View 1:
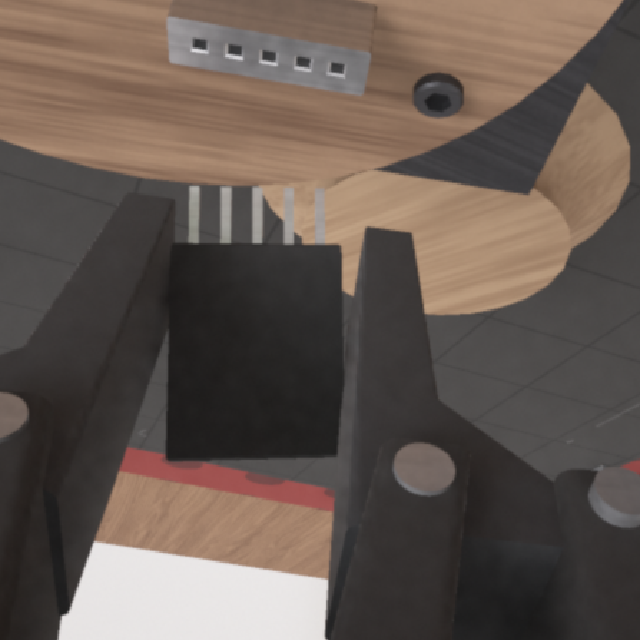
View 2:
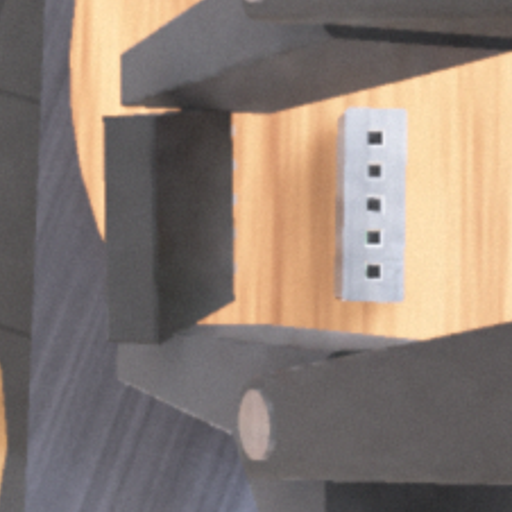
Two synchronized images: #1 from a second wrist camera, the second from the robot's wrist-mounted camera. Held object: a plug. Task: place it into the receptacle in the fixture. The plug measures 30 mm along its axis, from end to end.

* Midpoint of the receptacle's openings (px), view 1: (268, 57)
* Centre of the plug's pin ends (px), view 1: (257, 188)
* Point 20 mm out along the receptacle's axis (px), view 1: (237, 217)
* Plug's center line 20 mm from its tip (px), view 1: (257, 363)
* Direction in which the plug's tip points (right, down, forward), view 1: [-0.03, -0.98, 0.20]
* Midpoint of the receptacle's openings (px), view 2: (374, 204)
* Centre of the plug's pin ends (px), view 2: (231, 198)
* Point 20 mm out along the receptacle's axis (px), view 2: (408, 193)
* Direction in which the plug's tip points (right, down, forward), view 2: [0.41, -0.05, 0.91]
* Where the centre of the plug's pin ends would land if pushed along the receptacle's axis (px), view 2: (229, 201)
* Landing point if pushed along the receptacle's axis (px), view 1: (264, 152)
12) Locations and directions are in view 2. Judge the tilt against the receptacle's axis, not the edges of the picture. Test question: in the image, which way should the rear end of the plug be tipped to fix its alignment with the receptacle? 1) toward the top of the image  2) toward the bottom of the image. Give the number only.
1
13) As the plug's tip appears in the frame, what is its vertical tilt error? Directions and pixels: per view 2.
Tip tilted up
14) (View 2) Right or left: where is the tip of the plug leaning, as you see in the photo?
right
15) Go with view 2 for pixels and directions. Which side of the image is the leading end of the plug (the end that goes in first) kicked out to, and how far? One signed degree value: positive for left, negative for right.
-18.2°
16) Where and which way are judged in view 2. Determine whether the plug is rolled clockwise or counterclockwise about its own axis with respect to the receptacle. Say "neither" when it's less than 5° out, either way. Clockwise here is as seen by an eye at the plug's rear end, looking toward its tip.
neither
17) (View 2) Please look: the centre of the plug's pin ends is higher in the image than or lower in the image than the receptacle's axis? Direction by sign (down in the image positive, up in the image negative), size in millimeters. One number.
-0.4
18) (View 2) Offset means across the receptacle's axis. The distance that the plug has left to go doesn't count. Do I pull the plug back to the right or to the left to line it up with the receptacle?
right
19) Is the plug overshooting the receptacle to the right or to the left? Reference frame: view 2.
left
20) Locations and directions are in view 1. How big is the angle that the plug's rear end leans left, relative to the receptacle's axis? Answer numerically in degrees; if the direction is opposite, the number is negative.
-9.9
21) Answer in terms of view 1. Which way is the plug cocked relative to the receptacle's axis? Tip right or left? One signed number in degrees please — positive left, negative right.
9.9
